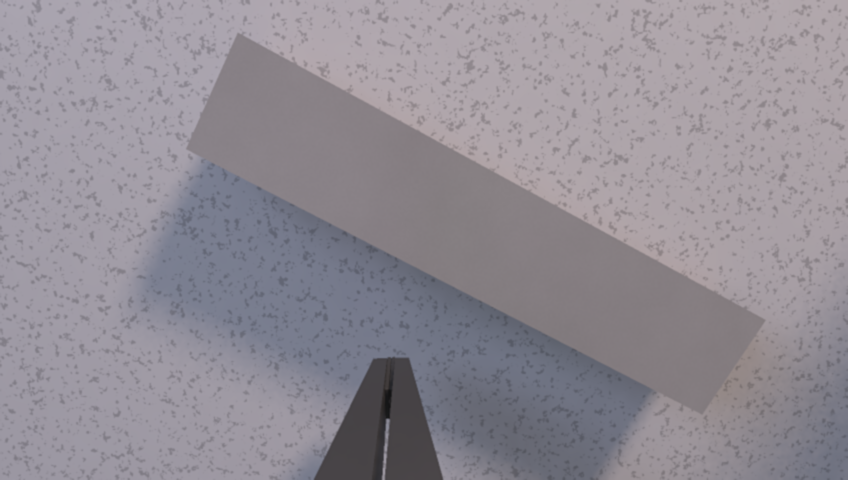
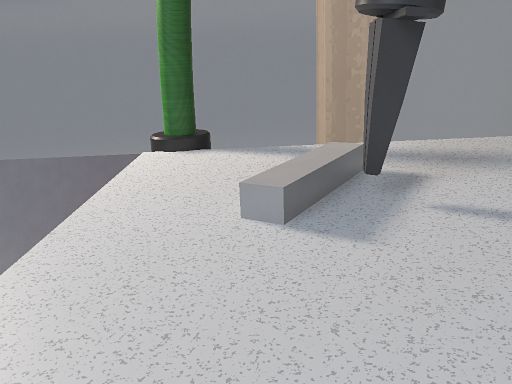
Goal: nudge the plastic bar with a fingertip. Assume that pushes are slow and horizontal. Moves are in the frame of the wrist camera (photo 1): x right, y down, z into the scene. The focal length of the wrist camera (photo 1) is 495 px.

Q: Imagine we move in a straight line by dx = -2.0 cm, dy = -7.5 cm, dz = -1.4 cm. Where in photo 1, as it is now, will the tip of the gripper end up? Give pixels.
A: (326, 146)

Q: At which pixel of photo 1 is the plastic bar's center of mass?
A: (481, 230)

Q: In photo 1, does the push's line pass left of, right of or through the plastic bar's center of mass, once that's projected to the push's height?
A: Left of it

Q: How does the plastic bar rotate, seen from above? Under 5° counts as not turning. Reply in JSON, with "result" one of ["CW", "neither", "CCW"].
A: {"result": "CW"}
